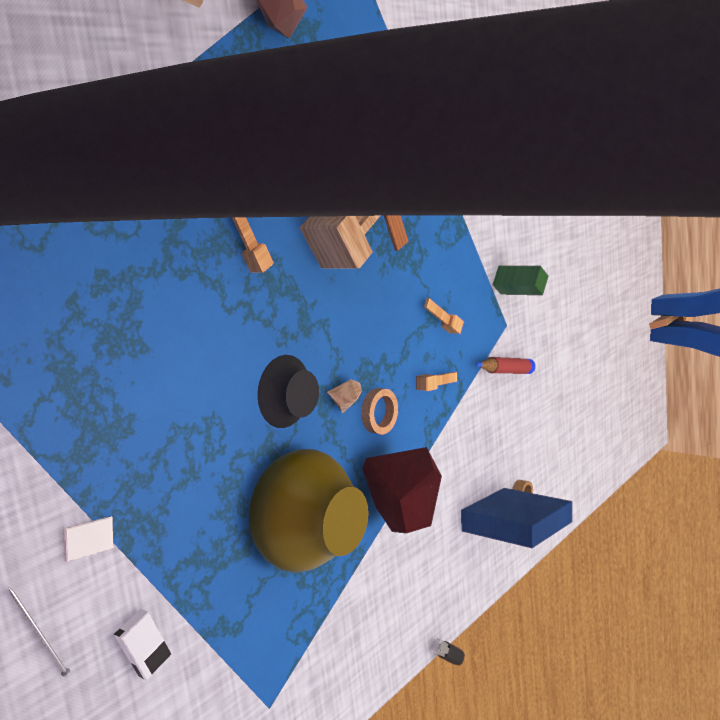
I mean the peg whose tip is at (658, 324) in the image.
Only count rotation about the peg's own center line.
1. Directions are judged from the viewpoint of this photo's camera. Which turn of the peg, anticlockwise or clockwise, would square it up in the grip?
clockwise
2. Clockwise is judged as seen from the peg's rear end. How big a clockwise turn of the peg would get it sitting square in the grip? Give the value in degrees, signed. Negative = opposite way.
-18
